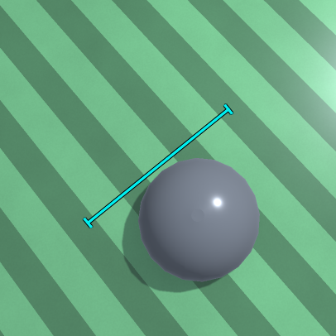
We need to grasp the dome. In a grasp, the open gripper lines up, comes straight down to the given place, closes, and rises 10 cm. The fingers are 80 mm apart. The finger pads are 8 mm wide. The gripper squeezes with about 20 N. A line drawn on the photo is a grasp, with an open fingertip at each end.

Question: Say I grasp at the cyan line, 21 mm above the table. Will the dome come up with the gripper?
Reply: No.
